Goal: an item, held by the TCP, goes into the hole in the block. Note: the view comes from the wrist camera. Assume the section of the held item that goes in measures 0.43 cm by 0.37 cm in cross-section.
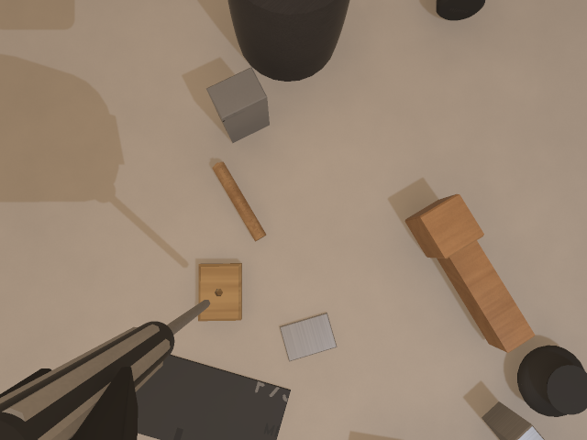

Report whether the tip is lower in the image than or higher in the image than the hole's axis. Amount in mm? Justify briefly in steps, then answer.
Tip at (206, 303), hole at (218, 292)
Gap along the axis ≈ 29.8 mm
Pushed straight in, it lands at (216, 296)
Its miss has a component of 3.5 px down in the image
Scale that way ≈ 1.67 px/mm
Offset = 3.5 / 1.67 = 2.1 mm
Answer: Lower, 2.1 mm
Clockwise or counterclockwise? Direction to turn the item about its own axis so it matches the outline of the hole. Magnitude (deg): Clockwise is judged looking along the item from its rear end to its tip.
Can't tell exactly from this view: somewhere between 23° clockwise and 10° counterclockwise. A closer look or another angle would help.
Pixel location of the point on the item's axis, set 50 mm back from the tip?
(180, 322)
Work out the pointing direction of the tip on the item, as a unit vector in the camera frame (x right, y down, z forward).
[-0.03, 0.08, 1.00]
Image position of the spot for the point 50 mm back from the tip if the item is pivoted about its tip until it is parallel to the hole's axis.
(180, 322)
